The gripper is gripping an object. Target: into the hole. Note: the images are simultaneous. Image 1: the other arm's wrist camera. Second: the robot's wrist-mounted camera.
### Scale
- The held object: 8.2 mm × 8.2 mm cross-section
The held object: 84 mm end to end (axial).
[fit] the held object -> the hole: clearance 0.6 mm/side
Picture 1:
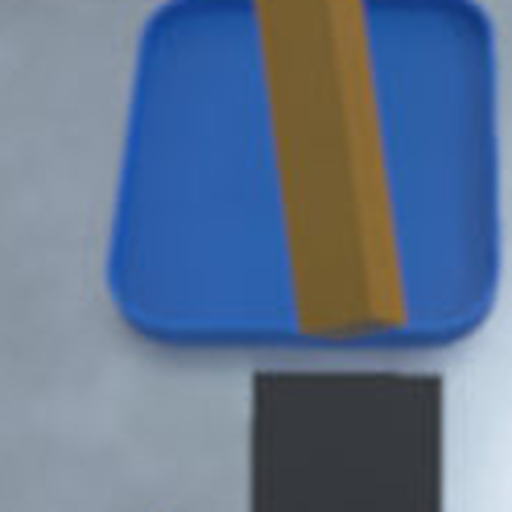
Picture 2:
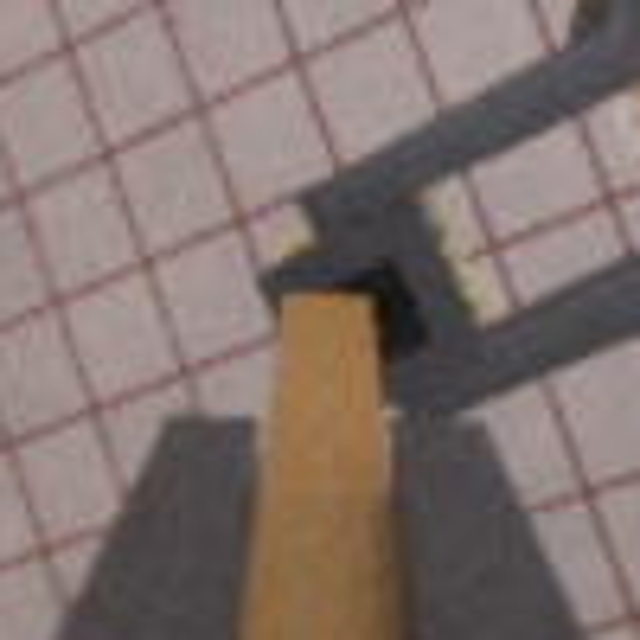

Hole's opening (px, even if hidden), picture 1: (347, 383)
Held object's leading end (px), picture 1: (354, 329)
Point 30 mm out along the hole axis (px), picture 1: (351, 81)

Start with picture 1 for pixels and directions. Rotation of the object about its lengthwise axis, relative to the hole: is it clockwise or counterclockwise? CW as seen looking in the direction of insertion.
Clockwise

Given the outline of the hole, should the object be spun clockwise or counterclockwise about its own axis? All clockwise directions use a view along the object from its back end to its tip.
Counterclockwise
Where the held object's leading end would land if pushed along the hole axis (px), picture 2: (329, 331)
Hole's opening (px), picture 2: (370, 318)
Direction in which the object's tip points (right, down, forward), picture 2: [0.03, -0.19, 0.98]
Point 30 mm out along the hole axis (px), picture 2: (357, 352)
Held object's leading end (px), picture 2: (326, 337)
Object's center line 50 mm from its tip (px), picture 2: (323, 512)
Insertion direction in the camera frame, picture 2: [0.08, -0.06, 0.99]
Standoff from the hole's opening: 5.9 mm
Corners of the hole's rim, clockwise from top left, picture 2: (307, 296), (393, 255), (434, 341), (348, 382)

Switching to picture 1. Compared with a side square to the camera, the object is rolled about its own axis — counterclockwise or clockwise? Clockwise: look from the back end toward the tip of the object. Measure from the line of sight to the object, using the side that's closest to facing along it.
Clockwise
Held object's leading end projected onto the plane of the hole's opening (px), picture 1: (353, 388)

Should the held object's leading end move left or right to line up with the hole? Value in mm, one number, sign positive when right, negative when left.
-0.6
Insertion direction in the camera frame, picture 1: [-0.01, 1.00, -0.07]

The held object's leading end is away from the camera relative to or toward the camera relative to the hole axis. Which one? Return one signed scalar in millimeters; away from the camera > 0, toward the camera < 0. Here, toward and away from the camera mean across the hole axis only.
4.2
